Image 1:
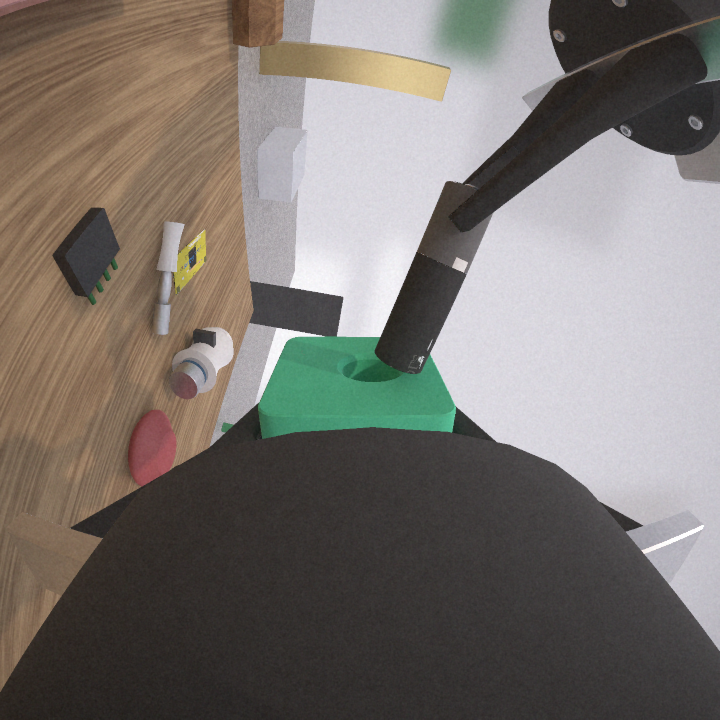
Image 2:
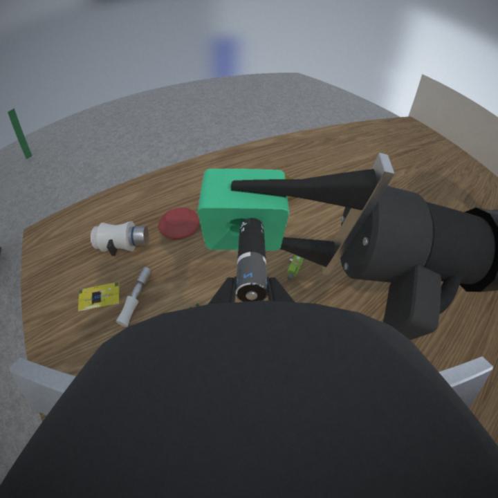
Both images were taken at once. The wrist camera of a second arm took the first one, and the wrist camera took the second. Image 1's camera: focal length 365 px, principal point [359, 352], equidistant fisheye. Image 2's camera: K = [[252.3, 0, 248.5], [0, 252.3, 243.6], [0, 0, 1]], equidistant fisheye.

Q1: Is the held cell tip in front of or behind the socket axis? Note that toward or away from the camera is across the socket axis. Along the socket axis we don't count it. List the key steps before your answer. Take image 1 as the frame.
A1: Image 1: tip at [397, 361], socket at [371, 366]
Image 2: tip at [251, 227], socket at [241, 228]
Let g be the gap along the axis, d the offset away from image 1's camera, and s the offset to the right in image 1
s ≈ 7.5 mm
In image 1 it looks 1.6 mm out along the axis: 0.91 g + 0.42 d - 0.02 s = 1.6
In image 2 it looks 5.9 mm across the axis (right is positive): -1.0 d + 0.08 s = 5.9
Solving: g = 4.4 mm, d = -5.3 mm
=> In front
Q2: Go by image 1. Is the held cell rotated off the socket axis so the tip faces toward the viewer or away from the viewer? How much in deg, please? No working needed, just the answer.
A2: 3 degrees toward
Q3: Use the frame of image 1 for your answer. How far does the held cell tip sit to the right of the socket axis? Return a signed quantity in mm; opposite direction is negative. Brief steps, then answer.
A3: Tip at [397, 361], socket at [371, 366]
Gap along the axis ≈ 4.3 mm
Pushed straight in, it lands at [396, 375]
Its miss has a component of 26.0 px to the right
Scale that way ≈ 3.45 px/mm
Offset = 26.0 / 3.45 = 7.5 mm
=> 7.5
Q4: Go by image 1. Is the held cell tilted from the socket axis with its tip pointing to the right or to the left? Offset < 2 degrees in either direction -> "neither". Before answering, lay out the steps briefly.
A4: Tip at [397, 361]
50 mm back along its center line: [471, 191]
If it were straight, that would be at [406, 174]
The difference has a component of 67.7 px to the right
At about 3.96 px/mm, that's 67.7 / 3.96 = 17.1 mm
Its back end leans asin(17.1 / 50) = 20° that way, so its tip points to the left
=> Left
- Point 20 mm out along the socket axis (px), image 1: [373, 300]
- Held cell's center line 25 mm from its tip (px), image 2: [251, 256]
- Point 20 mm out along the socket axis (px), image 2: [241, 256]
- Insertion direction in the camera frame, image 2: [0.01, -0.86, 0.51]
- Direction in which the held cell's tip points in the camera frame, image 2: [0.01, -0.63, 0.77]
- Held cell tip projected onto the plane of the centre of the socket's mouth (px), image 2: [251, 221]
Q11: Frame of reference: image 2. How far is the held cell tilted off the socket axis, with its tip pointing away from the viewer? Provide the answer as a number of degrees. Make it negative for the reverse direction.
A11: 20
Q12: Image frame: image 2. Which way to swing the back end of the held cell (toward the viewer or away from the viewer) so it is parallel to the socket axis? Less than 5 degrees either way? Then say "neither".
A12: Away
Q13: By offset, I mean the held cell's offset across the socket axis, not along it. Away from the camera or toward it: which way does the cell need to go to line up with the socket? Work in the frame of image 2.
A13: away
